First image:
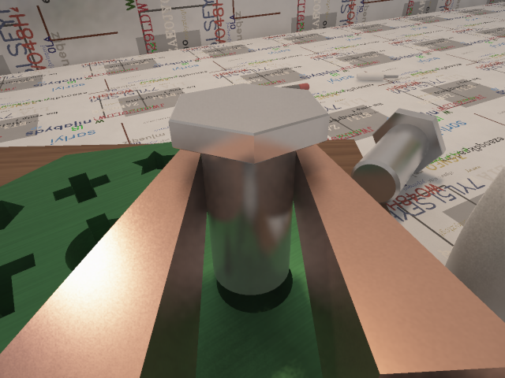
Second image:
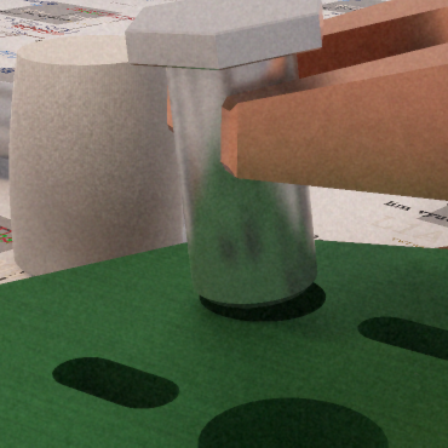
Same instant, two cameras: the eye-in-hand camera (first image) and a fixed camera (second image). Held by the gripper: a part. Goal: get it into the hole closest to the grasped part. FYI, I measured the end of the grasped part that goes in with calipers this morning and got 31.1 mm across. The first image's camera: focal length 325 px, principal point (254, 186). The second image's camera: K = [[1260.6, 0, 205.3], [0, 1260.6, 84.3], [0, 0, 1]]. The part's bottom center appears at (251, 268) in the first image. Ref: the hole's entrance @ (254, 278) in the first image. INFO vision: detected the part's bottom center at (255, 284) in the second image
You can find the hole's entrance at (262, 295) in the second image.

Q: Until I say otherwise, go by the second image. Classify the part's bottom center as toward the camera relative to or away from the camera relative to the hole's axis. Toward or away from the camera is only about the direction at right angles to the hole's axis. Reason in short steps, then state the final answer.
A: The second image: bottom at (255, 284), hole at (262, 295)
The first image: bottom at (251, 268), hole at (254, 278)
Let g be the gap along the axis, d the offset away from the second image's camera, and s the offset to the right in the second image
s ≈ -1.7 mm
In the second image it looks 2.7 mm out along the axis: 0.92 g + 0.39 d = 2.7
In the first image it looks -1.1 mm across the axis (right is positive): 0.92 d - 0.4 s = -1.1
Solving: g = 3.8 mm, d = -1.9 mm
Final answer: Toward

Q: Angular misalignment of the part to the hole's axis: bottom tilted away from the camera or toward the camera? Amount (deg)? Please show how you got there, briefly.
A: If it were straight, the part would be seen about 68° from end-on
It's seen about 67° from end-on
Its back end leans 68 - 67 = 1° toward the camera, so its bottom points away from the camera
Final answer: Away, 1 deg

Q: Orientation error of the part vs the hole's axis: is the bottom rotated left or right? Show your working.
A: Bottom at (255, 284)
50 mm back along its center line: (234, 90)
If it were straight, that would be at (254, 88)
The difference has a component of 20.4 px left
At about 4.2 px/mm, that's 20.4 / 4.2 = 4.9 mm
Its back end leans asin(4.9 / 50) = 6° that way, so its bottom points right
Final answer: Right

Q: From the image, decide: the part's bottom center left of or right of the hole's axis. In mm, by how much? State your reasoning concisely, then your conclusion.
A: Bottom at (255, 284), hole at (262, 295)
Gap along the axis ≈ 3.8 mm
Pushed straight in, it lands at (255, 298)
Its miss has a component of 6.7 px left
Scale that way ≈ 4.02 px/mm
Offset = 6.7 / 4.02 = 1.7 mm
Final answer: Left, 1.7 mm
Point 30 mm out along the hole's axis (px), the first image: (252, 226)
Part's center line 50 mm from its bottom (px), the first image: (248, 160)
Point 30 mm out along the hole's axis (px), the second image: (262, 180)
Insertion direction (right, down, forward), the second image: [0.01, 0.97, 0.23]
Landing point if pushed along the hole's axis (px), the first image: (251, 274)

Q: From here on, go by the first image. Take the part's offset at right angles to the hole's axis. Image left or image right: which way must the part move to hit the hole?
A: Image right

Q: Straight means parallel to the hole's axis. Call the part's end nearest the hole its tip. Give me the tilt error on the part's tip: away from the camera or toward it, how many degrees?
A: Toward the camera, 6°

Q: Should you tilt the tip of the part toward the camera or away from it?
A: away
